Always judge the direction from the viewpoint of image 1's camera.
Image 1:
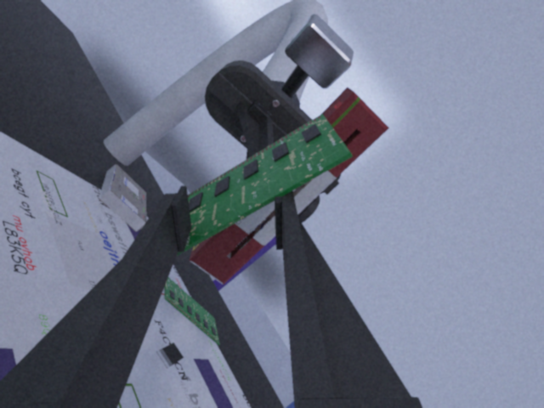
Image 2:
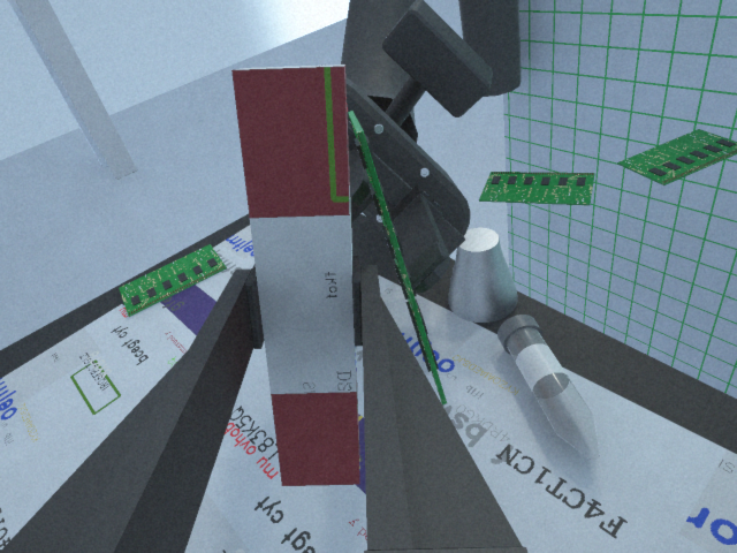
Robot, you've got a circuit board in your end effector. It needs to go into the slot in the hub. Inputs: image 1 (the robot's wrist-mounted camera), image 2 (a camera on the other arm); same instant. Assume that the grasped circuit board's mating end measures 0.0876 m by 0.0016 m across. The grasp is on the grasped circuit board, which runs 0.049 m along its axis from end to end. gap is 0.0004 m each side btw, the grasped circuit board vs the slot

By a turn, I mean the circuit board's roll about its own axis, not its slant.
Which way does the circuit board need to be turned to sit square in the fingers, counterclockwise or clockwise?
Clockwise
